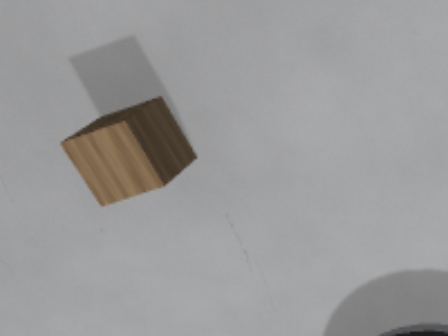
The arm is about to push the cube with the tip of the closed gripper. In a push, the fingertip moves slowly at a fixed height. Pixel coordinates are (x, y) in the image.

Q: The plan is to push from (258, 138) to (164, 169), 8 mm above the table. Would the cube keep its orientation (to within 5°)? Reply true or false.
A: false
